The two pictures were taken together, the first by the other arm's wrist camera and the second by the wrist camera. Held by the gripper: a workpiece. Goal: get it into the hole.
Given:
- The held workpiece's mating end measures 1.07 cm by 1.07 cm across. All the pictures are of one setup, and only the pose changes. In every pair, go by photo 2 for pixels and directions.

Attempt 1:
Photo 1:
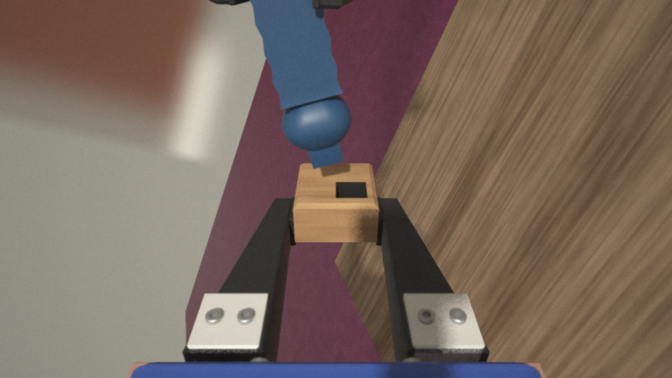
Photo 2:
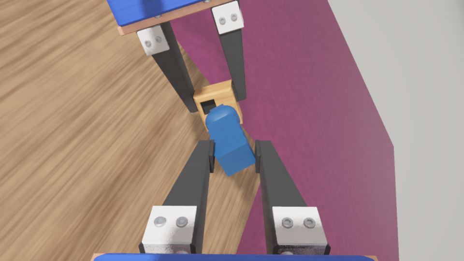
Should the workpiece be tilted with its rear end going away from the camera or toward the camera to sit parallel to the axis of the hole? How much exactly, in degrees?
Away, 5.8°
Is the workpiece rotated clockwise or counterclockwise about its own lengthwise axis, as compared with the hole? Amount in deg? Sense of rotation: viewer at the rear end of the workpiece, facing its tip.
Counterclockwise, 8.6°
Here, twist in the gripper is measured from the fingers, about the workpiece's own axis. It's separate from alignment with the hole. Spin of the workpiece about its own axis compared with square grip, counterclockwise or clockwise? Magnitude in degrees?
Counterclockwise, 25.2°
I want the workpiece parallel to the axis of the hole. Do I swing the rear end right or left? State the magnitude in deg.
Left, 11.0°
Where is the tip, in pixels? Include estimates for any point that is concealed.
(219, 112)
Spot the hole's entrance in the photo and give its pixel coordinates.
(209, 107)
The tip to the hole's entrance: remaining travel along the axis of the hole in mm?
12.7 mm

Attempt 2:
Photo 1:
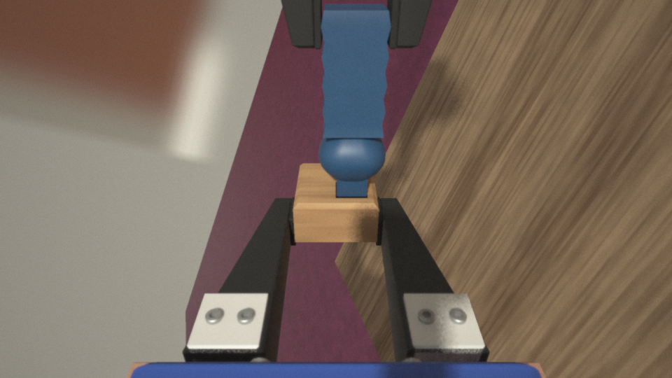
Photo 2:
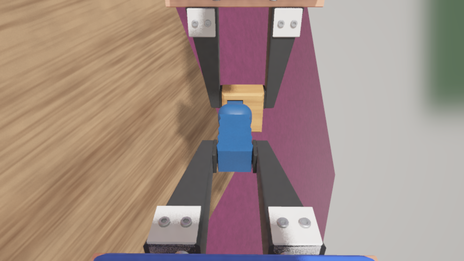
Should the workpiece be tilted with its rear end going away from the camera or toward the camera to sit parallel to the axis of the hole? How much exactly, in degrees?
0.0°
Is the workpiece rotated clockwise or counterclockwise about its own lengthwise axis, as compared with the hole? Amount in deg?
0.0°
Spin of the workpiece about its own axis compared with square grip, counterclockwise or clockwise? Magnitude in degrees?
0.0°
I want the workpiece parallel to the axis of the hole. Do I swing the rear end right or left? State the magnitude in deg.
0.0°
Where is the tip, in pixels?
(235, 107)
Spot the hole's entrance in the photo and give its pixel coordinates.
(235, 107)
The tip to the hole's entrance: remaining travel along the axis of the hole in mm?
0.1 mm

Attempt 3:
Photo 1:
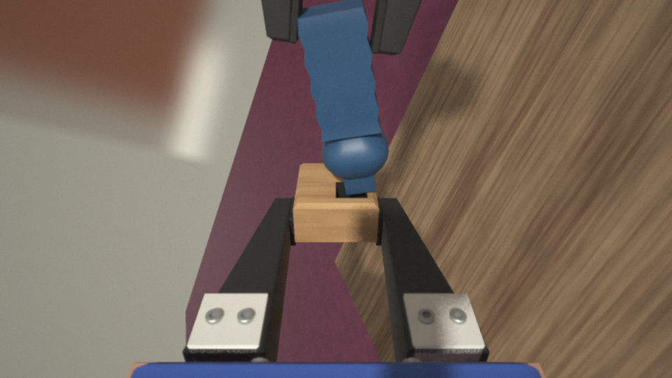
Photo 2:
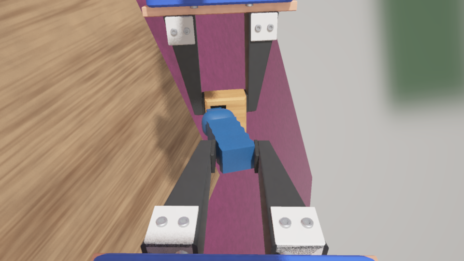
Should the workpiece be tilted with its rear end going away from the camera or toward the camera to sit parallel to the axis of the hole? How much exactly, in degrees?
Away, 2.6°
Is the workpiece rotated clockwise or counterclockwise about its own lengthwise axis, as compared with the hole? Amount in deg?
Clockwise, 1.1°
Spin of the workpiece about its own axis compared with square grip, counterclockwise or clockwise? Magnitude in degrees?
Counterclockwise, 0.8°
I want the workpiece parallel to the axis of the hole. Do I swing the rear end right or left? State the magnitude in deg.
Left, 10.1°
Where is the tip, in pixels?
(213, 114)
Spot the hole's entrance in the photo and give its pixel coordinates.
(218, 112)
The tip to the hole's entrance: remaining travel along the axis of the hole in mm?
1.3 mm
